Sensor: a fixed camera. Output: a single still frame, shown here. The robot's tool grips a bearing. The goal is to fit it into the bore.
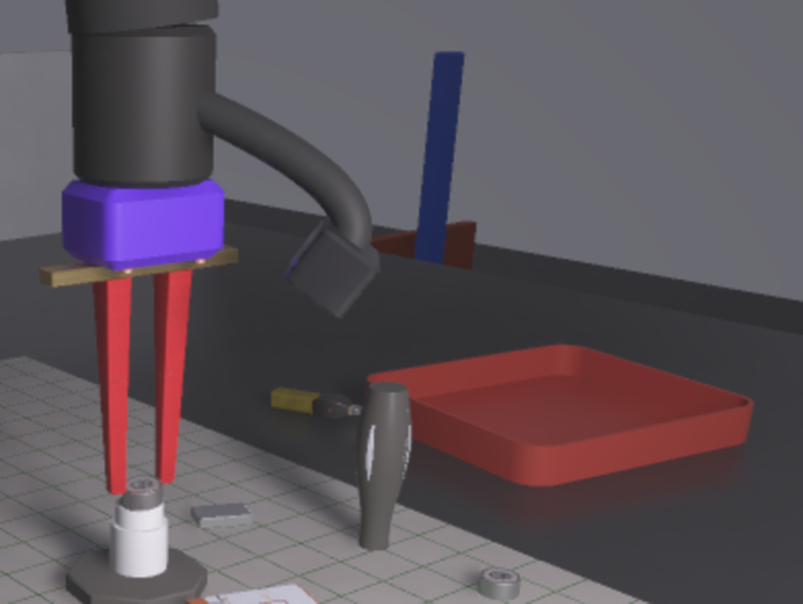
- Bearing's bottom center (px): [143, 500]
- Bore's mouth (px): [139, 502]
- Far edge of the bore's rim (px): [139, 494]
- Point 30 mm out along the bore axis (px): [140, 435]
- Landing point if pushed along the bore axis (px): [143, 505]
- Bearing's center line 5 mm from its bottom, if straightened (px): [143, 489]
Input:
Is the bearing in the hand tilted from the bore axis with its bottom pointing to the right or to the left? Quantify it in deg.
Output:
4° right
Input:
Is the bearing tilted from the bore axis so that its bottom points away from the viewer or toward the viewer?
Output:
Away
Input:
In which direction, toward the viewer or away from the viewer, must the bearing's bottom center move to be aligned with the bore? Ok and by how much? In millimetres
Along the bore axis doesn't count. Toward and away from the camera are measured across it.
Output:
Hard to tell from this view: probably between 2.0 mm toward and 8.0 mm away. I'd look again from closer, or from another side.
